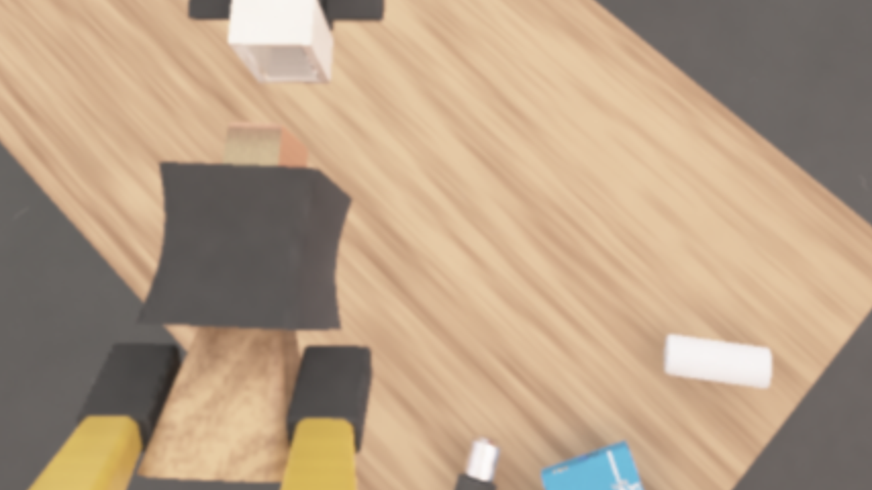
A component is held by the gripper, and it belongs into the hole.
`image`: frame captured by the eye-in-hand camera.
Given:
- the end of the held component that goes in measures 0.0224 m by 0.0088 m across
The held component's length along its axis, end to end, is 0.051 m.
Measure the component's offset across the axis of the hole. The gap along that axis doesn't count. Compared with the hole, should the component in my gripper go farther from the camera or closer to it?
It should go farther from the camera.
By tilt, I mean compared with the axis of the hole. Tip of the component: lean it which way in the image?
Left
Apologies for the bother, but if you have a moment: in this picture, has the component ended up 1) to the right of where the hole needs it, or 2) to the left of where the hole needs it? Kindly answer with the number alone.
2
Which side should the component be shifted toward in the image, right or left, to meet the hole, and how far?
Right, 1 mm
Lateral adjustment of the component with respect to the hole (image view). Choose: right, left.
Right
